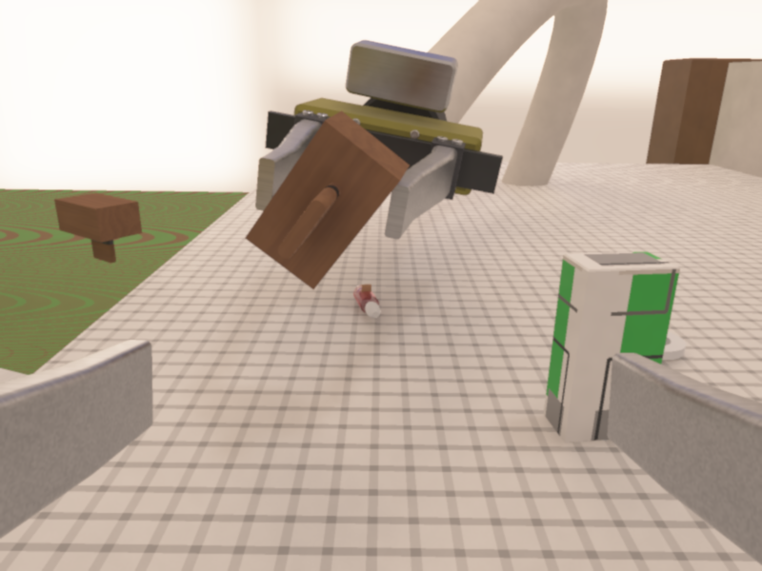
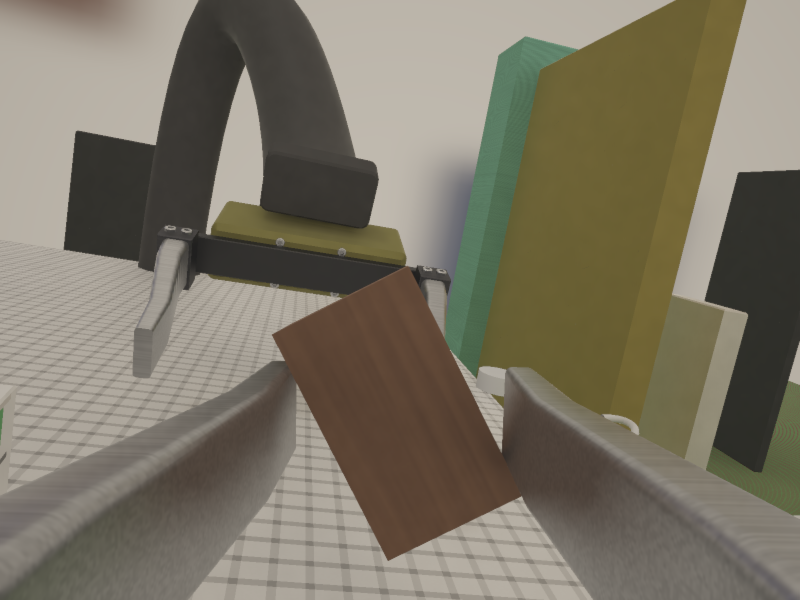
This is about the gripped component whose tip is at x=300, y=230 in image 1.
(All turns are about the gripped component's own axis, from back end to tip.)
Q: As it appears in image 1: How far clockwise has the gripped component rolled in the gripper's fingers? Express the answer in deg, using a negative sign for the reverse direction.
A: 28

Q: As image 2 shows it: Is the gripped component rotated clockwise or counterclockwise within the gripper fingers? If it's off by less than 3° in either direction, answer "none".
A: counterclockwise

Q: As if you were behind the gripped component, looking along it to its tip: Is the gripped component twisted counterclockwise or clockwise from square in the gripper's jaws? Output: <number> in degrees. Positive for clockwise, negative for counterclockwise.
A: -28

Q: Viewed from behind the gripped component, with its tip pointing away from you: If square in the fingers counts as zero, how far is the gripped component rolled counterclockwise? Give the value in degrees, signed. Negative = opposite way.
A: 28
